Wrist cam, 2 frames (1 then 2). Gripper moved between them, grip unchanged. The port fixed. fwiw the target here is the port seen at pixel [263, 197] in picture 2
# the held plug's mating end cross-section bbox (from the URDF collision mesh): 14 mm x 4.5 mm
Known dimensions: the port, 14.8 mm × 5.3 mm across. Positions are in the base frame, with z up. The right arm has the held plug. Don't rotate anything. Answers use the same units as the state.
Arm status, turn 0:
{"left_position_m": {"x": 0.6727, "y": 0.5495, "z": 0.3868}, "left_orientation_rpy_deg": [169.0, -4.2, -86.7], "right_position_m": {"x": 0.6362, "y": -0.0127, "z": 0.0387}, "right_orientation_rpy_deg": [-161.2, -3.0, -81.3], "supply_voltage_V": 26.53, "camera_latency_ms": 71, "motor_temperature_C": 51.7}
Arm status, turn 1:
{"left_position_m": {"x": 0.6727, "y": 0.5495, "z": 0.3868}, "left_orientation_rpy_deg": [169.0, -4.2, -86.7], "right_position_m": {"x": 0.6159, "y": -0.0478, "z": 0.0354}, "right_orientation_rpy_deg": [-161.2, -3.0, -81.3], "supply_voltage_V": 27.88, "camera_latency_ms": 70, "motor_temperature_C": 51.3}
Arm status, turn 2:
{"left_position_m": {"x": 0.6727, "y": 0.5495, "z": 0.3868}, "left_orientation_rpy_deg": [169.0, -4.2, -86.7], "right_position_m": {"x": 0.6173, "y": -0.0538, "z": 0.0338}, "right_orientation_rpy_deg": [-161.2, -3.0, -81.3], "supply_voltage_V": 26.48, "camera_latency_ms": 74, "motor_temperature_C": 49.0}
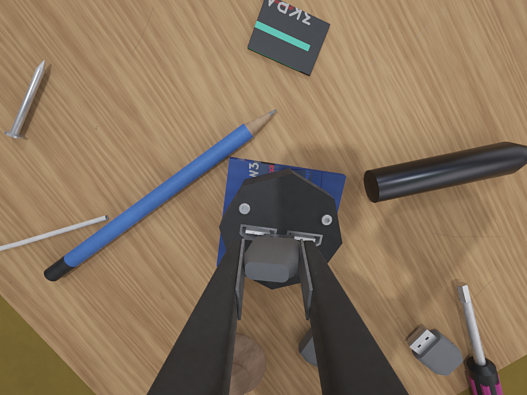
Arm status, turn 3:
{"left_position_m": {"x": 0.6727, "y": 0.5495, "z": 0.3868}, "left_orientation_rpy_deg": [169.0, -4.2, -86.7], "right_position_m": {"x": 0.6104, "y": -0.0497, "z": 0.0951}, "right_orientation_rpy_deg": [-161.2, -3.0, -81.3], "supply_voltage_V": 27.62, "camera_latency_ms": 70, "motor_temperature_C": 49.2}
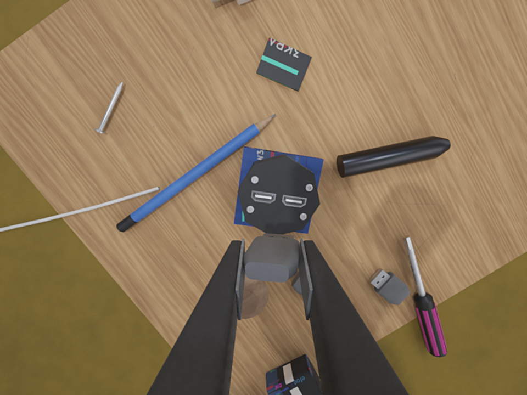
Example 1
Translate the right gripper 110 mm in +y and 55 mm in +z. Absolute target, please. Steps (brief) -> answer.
Now at {"x": 0.6104, "y": -0.0497, "z": 0.0951}
Move by {"x": 0.0000, "y": 0.1100, "z": 0.0550}
x: 0.6104 + 0.0000 = 0.6104
y: -0.0497 + 0.1100 = 0.0603
z: 0.0951 + 0.0550 = 0.1501
Final answer: {"x": 0.6104, "y": 0.0603, "z": 0.1501}
